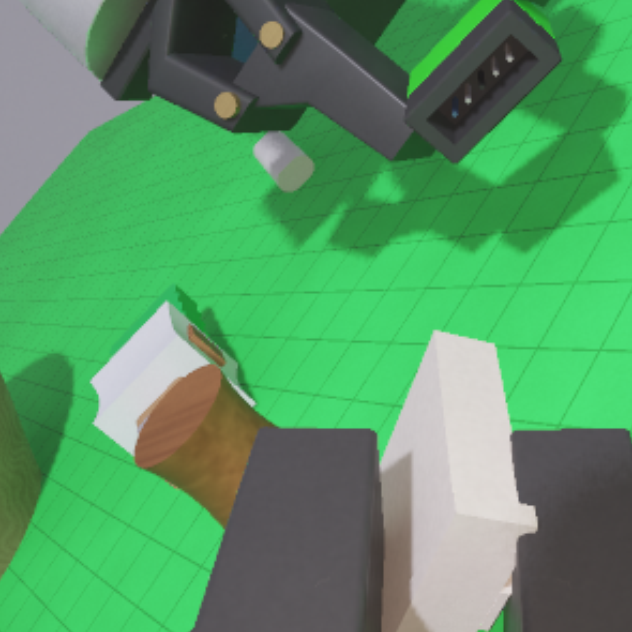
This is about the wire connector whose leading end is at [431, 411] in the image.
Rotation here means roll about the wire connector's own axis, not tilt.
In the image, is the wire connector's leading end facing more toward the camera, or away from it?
Away
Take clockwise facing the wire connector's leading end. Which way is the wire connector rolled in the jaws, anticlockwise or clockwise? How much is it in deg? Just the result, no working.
Anticlockwise, 19°
